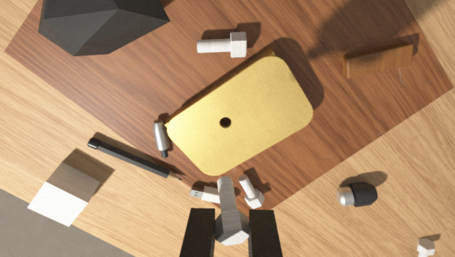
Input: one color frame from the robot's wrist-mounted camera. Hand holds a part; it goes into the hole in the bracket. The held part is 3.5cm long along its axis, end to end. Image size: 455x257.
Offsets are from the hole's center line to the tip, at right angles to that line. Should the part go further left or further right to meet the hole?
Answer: right

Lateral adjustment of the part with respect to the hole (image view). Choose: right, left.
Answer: Right

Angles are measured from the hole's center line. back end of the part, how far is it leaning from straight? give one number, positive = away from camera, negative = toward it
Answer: +14°

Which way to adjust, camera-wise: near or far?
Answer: Near.

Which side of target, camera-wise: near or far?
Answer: Far.

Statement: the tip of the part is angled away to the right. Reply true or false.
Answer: false

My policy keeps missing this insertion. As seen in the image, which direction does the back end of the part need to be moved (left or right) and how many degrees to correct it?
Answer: Left, 5 degrees
